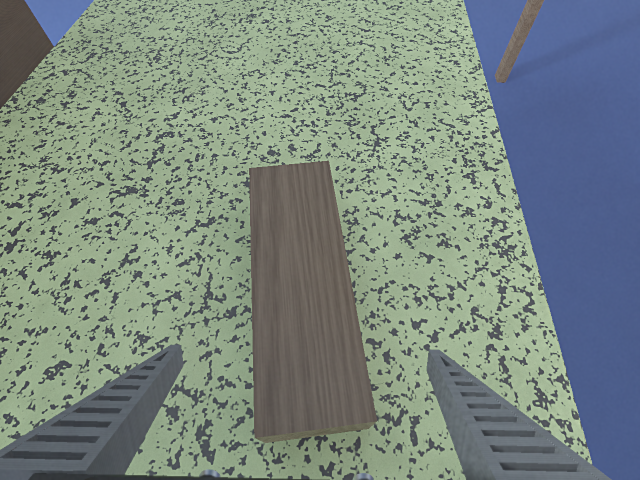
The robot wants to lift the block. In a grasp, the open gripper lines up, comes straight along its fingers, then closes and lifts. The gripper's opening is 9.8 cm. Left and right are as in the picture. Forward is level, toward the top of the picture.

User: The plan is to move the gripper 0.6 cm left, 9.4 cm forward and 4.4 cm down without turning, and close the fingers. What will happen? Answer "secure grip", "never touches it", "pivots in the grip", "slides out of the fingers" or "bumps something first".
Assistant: never touches it

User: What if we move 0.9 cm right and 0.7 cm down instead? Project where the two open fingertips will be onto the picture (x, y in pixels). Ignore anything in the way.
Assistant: (210, 359) and (445, 364)

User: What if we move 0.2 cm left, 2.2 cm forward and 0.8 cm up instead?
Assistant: (183, 296) and (419, 300)

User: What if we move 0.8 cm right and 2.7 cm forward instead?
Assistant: (212, 293) and (435, 296)

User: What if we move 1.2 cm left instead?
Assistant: (152, 355) and (396, 359)

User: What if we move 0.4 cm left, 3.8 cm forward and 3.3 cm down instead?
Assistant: (210, 300) and (393, 303)

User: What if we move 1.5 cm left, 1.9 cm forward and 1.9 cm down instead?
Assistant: (172, 325) and (379, 328)

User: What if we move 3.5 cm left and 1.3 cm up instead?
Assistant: (77, 346) and (340, 351)
